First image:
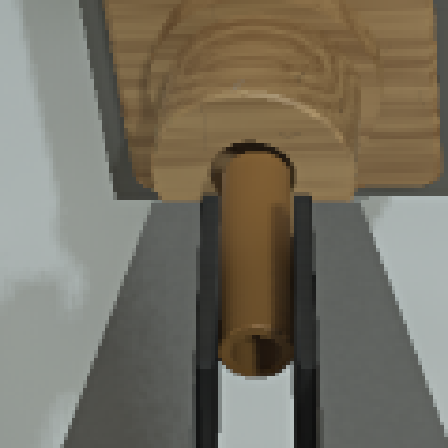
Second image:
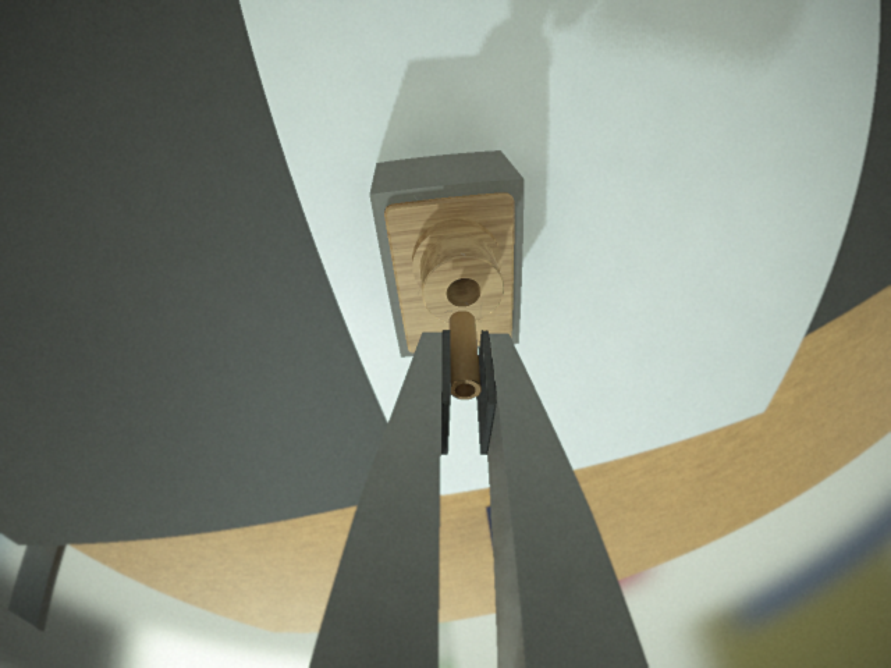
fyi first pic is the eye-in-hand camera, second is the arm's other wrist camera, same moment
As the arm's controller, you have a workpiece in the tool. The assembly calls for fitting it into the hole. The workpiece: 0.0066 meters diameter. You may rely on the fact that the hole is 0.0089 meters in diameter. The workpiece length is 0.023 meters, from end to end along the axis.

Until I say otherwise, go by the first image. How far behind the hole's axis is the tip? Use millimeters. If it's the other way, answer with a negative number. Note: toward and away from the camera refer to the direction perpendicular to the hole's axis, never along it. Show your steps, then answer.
The first image: tip at (256, 177), hole at (252, 175)
The second image: tip at (462, 321), hole at (463, 292)
Let g be the gap along the axis, d the offset away from the first image's camera, and s the offset to the right in the first image
s ≈ 0.4 mm
In the first image it looks 0.2 mm out along the axis: 0.66 g + 0.75 d = 0.2
In the second image it looks 6.8 mm out along the axis: 0.58 g - 0.77 d - 0.27 s = 6.8
Solving: g = 5.7 mm, d = -4.7 mm
So: -4.7

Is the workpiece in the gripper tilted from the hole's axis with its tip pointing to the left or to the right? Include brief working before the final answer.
Tip at (256, 177)
20 mm back along its center line: (256, 328)
If it were straight, that would be at (235, 328)
The difference has a component of 20.7 px to the right
At about 11.37 px/mm, that's 20.7 / 11.37 = 1.8 mm
Its rear end leans asin(1.8 / 20) = 5° that way, so its tip points to the left
So: left

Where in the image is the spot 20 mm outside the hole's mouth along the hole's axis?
(232, 319)

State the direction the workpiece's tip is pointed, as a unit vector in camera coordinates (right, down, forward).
[0.00, -0.54, 0.84]

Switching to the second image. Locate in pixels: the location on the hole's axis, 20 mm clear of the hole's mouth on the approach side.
(475, 345)

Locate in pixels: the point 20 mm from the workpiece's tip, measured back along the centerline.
(464, 380)

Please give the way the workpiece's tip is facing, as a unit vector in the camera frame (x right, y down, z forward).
[0.00, -0.65, 0.76]

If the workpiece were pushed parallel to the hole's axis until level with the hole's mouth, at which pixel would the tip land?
(459, 307)

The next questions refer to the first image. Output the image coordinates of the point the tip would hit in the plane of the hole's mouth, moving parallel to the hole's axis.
(261, 140)
